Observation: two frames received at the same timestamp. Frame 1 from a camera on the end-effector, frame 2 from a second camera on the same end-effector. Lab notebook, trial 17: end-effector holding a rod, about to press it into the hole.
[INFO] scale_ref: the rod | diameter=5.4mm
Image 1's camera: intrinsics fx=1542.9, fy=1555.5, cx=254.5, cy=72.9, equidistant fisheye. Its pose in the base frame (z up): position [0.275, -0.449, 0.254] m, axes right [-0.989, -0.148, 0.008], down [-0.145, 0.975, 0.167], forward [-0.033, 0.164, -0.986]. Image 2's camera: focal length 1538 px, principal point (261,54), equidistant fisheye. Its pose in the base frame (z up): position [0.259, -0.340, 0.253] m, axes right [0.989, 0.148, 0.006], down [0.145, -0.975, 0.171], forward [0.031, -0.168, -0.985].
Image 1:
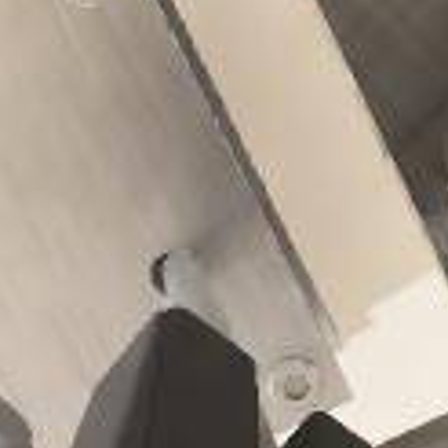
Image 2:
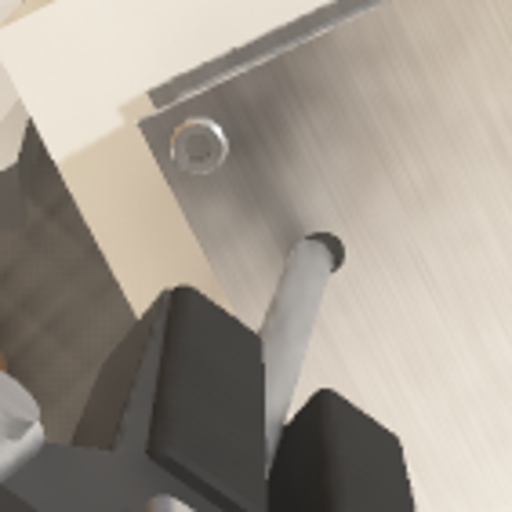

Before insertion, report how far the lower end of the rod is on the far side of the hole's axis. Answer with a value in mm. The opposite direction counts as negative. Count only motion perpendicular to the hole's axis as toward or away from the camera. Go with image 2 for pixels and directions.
+0.5

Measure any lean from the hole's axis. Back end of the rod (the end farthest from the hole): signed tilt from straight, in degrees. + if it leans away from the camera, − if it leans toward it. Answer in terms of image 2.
-2°

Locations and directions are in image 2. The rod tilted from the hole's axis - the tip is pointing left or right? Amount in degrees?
right, 8 degrees

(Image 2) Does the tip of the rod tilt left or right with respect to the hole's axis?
right
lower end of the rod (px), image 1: (184,270)
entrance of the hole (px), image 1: (173,274)
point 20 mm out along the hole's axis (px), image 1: (165,329)
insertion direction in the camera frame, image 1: [-0.01, -0.17, 0.99]
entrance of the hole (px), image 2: (321,254)
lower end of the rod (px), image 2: (310,260)
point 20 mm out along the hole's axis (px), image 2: (329,308)
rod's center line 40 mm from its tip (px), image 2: (268,381)
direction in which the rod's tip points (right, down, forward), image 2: [0.13, -0.16, 0.98]
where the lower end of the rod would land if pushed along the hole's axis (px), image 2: (310,259)
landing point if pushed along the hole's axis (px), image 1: (184,269)
